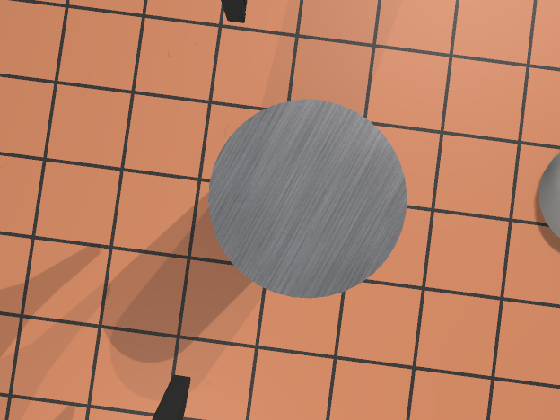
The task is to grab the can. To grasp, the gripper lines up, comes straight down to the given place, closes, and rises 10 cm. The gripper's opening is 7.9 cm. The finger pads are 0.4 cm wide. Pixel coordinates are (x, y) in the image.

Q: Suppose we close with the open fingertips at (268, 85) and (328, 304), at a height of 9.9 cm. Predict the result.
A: It's held firmly, and lifts cleanly.
